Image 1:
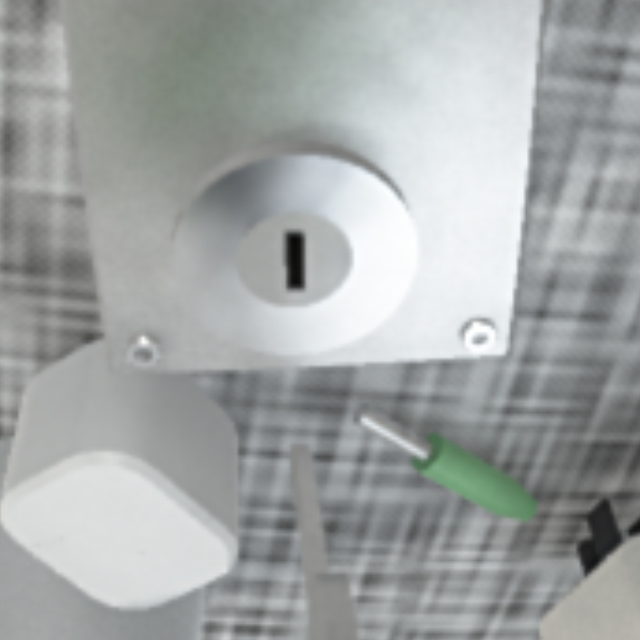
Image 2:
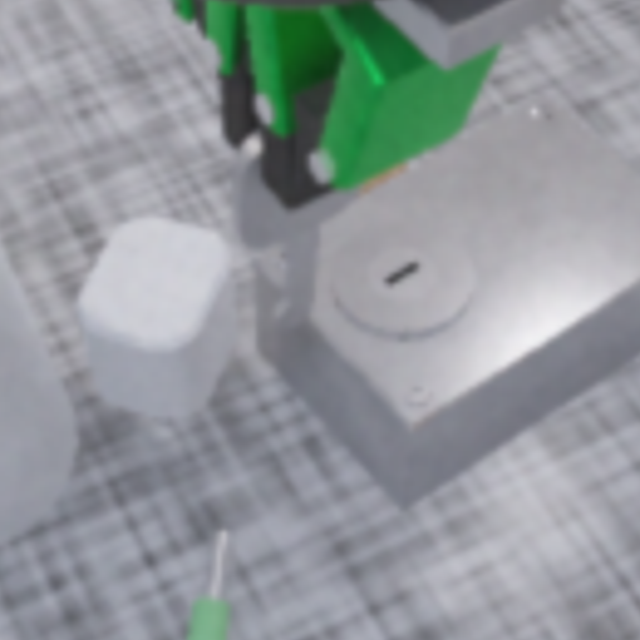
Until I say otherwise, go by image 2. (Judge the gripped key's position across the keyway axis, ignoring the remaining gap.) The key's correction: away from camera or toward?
Away from the camera.
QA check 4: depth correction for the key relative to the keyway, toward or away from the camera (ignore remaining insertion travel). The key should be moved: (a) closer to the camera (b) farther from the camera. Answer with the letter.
b
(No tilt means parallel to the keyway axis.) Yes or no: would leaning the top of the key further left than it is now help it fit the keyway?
yes
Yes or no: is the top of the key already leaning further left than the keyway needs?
no
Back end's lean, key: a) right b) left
a
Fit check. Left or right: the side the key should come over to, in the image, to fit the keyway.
Right
